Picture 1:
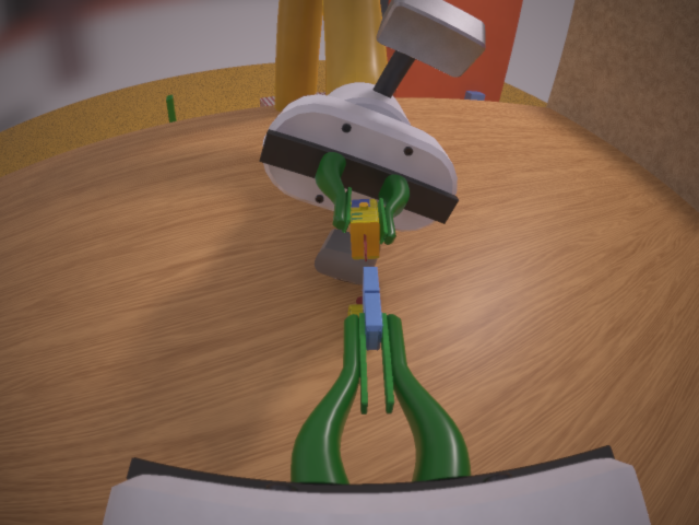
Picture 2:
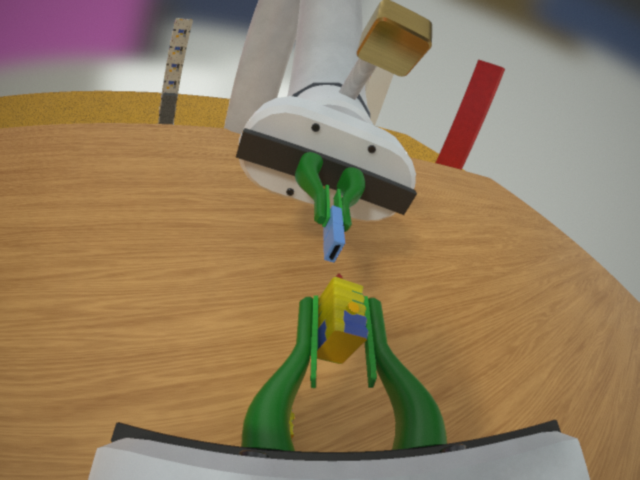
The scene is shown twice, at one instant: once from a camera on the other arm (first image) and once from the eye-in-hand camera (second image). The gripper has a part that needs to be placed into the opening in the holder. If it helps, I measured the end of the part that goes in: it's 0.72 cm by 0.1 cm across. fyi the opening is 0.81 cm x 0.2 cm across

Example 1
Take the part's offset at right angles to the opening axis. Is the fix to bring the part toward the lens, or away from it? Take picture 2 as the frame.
Toward the lens, 1 mm.
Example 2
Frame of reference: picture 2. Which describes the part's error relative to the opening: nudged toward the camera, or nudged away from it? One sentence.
It's nudged away from the camera.
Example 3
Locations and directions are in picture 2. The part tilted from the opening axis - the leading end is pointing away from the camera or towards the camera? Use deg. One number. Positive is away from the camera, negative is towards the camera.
0
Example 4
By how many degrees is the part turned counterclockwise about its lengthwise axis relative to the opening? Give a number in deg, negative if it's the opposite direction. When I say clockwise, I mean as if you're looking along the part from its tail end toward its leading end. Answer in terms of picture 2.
-3
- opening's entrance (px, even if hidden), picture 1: [369, 278]
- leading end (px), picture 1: [365, 258]
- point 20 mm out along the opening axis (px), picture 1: [367, 243]
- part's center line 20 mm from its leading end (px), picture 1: [364, 228]
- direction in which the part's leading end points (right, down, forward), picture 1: [-0.01, 0.64, -0.77]
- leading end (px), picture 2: [336, 276]
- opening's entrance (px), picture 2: [334, 252]
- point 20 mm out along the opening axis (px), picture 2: [336, 289]
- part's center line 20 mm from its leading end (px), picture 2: [337, 320]
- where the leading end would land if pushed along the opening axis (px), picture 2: [335, 254]
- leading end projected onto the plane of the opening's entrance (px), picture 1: [367, 280]
